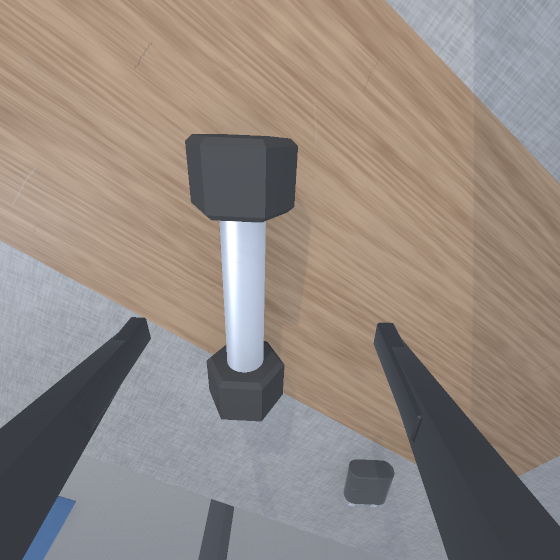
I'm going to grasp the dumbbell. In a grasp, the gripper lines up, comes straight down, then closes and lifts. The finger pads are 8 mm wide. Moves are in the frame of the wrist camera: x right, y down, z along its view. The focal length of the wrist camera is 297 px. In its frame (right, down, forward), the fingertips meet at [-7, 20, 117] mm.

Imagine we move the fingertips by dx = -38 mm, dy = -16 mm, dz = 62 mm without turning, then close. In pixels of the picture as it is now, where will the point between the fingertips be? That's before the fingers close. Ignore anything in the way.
[203, 287]

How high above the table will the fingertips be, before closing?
19 mm

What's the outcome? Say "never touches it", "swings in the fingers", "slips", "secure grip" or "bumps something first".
secure grip

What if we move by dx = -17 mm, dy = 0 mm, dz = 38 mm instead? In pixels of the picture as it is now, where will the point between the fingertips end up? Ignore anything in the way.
[232, 318]

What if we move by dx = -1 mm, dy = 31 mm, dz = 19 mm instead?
[261, 392]

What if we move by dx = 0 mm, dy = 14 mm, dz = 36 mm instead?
[265, 345]

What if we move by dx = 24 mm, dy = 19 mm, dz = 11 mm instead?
[318, 370]
